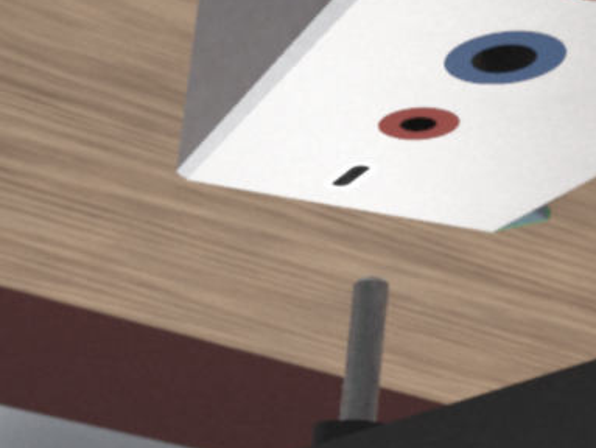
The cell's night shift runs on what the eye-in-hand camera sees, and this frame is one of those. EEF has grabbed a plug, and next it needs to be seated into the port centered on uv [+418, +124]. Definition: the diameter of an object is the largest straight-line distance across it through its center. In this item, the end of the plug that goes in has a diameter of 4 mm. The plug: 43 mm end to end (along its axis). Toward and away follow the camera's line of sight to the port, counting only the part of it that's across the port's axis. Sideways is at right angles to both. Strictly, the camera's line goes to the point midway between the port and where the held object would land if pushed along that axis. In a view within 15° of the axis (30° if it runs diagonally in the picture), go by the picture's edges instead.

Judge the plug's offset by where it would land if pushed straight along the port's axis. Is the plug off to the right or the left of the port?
It's off to the left.

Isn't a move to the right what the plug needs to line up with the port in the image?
Yes

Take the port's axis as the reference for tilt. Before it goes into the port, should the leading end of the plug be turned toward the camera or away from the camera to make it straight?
away

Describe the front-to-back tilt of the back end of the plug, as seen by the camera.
Leaning away from the camera

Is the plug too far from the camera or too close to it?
Too close to the camera, by 7.7 mm.

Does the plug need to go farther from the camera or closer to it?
Farther from the camera, by 7.7 mm.
